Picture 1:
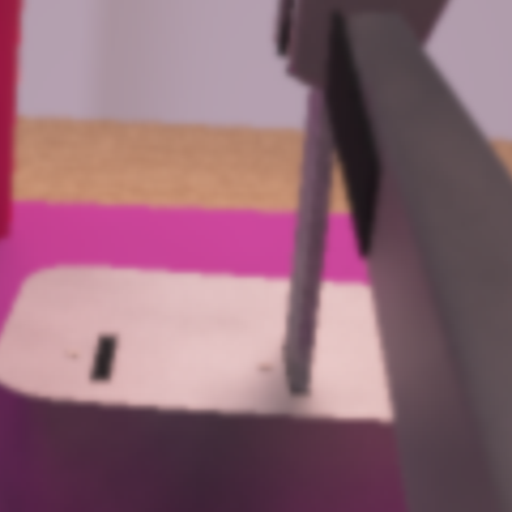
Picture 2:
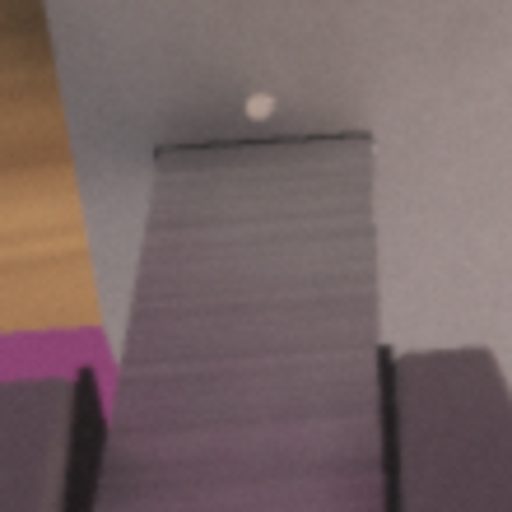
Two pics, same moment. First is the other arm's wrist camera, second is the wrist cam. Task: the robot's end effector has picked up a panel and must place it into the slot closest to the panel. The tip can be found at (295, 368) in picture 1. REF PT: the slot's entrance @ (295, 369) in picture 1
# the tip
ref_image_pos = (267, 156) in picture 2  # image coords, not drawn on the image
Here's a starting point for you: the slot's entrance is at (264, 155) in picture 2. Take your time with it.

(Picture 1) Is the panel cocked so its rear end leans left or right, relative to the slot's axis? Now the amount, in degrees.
0°

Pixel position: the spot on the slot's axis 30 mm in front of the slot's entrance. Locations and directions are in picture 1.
(317, 155)

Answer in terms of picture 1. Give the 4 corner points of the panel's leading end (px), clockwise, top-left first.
(283, 345), (299, 346), (309, 393), (292, 392)

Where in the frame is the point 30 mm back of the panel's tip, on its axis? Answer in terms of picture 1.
(318, 154)

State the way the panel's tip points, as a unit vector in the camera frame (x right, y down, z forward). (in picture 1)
[-0.07, 0.97, 0.22]

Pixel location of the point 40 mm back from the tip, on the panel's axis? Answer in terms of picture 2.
(248, 427)

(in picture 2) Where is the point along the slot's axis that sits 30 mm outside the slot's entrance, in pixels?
(252, 345)

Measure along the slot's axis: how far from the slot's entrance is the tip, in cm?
0.02 cm

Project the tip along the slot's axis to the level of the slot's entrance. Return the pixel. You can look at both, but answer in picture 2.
(267, 155)

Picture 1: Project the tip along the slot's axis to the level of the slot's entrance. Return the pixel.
(295, 369)

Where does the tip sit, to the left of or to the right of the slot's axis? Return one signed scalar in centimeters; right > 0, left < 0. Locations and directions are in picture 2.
0.02
